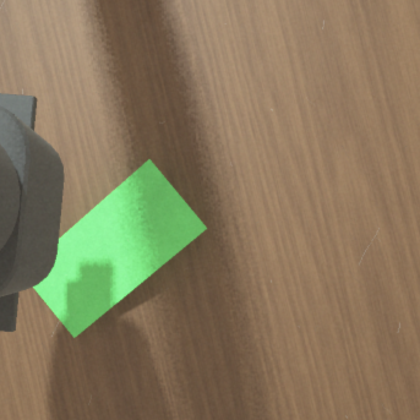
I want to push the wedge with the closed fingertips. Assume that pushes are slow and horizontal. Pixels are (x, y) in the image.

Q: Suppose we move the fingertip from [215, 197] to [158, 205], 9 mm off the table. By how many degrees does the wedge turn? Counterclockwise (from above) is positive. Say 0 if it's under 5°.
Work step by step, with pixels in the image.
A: In the image, it goes mostly left.
The center of mass is at [129, 236].
The push's line passes above the center of mass.
Pushing left, above the center of mass, turns it counterclockwise.
Answer: 7
